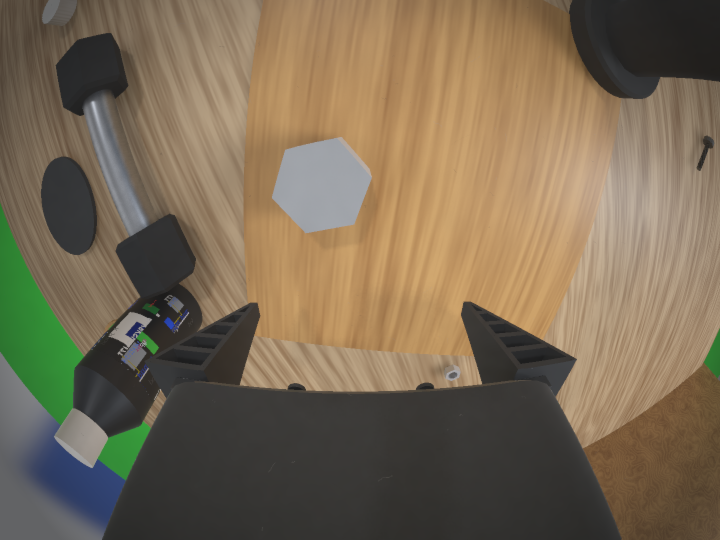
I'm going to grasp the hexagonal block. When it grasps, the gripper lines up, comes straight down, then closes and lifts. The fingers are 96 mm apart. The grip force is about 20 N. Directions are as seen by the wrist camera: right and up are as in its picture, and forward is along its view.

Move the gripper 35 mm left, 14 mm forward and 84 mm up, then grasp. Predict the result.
It slips out as the fingers close.

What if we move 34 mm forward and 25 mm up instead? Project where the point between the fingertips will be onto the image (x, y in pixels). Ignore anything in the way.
(360, 258)
